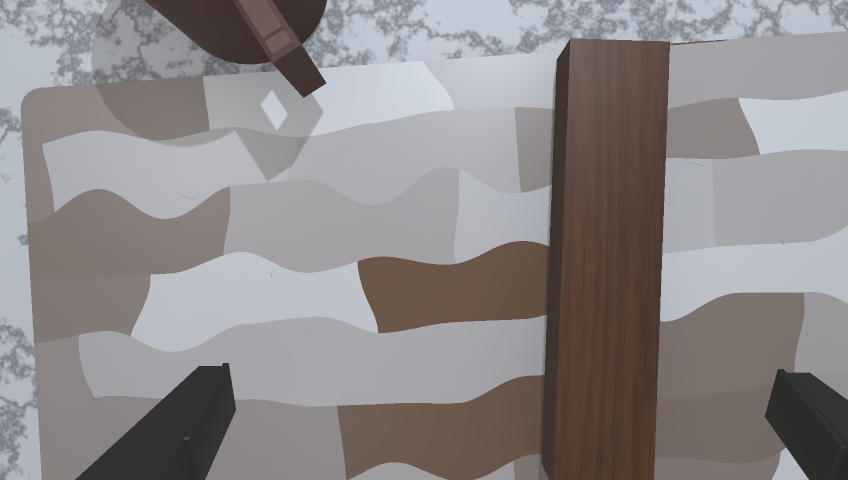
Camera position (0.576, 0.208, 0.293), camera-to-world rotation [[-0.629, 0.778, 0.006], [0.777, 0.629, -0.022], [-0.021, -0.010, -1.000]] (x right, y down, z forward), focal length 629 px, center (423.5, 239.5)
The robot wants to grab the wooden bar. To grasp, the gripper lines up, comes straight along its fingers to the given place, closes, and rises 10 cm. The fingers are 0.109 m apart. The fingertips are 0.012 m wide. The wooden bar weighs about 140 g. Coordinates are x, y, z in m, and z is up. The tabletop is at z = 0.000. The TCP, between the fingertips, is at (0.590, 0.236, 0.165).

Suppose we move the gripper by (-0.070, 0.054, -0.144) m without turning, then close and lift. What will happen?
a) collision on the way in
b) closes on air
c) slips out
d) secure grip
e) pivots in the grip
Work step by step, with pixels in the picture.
Open fingertips: (540, 265) and (796, 266)
Their height above the table: 0.021 m
Way in: clear.
The fingers overlap it by 0.013 m from their tips.
Width at the pads: 0.041 m
Once gripped, the pads press on it head-on.
Weight: about 140 g
Center of mass: (602, 263)
The pads can hold that.
Answer: d
